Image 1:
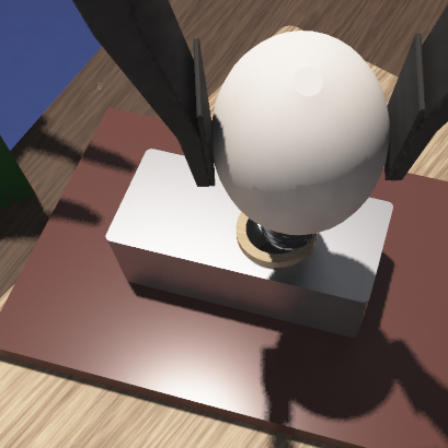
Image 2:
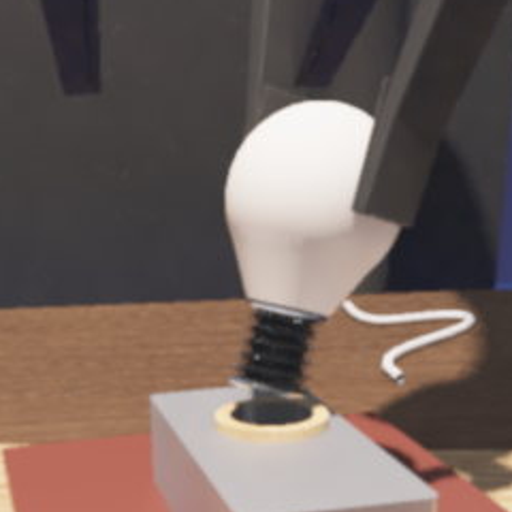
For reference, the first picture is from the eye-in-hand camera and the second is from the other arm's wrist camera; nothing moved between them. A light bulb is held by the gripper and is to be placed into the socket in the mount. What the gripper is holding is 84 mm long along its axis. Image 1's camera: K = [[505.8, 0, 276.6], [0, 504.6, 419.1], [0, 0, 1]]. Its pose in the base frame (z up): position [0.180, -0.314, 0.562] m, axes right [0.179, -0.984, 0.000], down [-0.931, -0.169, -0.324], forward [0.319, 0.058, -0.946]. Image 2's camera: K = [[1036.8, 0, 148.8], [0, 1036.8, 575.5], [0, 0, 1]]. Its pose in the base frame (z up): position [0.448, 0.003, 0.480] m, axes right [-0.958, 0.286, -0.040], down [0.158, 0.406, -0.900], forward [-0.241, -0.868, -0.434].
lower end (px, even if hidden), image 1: (288, 221)
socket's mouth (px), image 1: (276, 228)
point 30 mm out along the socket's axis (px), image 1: (276, 173)
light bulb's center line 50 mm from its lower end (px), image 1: (297, 155)
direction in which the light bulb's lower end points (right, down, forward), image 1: [-0.04, 0.02, 1.00]
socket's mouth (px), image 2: (271, 413)
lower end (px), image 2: (267, 390)
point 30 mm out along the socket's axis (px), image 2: (272, 316)
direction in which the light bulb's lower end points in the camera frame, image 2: [-0.21, 0.94, 0.27]
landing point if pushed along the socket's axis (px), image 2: (267, 409)
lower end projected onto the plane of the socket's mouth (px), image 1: (288, 231)

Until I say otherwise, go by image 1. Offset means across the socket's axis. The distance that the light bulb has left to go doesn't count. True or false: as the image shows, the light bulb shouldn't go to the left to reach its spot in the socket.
False

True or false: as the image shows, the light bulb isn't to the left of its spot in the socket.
True

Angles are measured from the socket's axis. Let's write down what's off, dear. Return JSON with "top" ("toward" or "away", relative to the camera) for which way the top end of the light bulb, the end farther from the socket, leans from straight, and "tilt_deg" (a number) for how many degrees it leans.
{"top": "toward", "tilt_deg": 17}

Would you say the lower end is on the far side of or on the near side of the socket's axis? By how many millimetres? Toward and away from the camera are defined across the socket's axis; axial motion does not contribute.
near side, 1.5 mm

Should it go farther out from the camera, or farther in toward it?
Farther out from the camera, 1.5 mm.

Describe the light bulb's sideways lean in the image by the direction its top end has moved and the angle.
Right, 2°

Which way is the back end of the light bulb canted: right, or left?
It's canted right.
